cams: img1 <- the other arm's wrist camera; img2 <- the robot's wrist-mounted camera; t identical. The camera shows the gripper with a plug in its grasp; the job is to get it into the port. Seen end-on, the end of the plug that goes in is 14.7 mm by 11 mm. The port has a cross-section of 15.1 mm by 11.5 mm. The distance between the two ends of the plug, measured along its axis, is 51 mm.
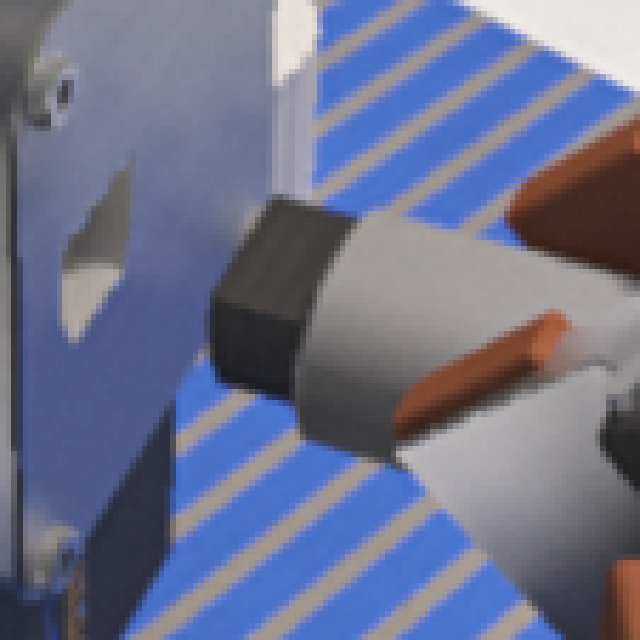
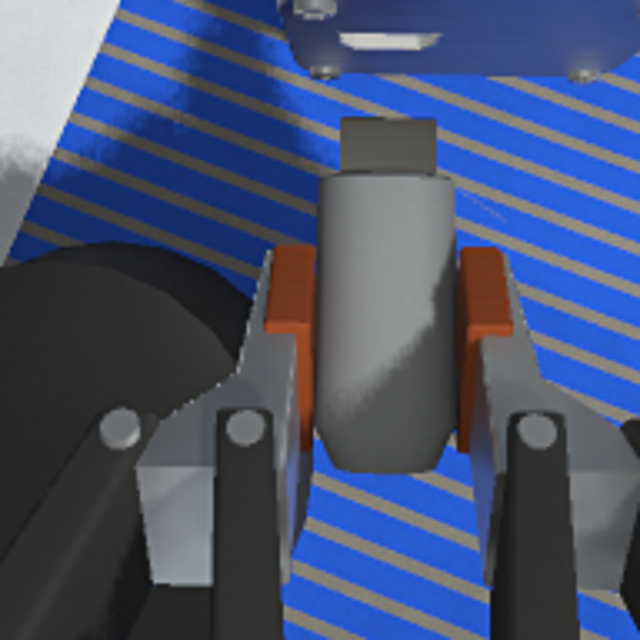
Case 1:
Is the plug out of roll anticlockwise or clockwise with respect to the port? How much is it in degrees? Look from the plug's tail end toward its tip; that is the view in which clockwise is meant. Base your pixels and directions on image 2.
0°
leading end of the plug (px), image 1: x=239, y=295
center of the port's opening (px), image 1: x=98, y=254
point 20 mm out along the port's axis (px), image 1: x=316, y=316
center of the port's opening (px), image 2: x=388, y=41
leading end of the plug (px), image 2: x=387, y=122
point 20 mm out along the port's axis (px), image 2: x=386, y=166
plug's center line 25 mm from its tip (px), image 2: x=385, y=285
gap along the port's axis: 13 mm
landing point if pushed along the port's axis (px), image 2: x=387, y=41
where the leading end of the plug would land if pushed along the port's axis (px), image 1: x=98, y=254
